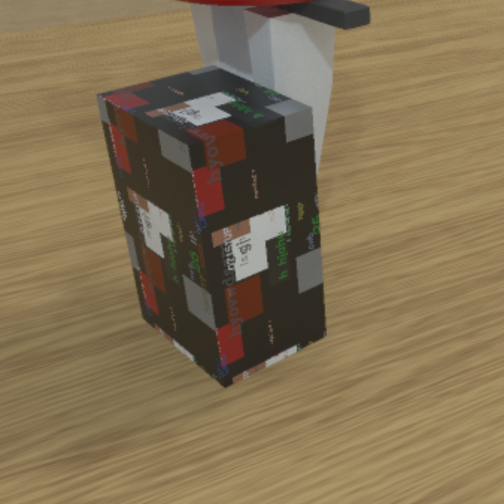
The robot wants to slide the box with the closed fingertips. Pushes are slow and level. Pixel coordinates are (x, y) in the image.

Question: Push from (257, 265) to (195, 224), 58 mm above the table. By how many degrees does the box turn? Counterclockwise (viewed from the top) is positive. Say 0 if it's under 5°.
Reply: -11
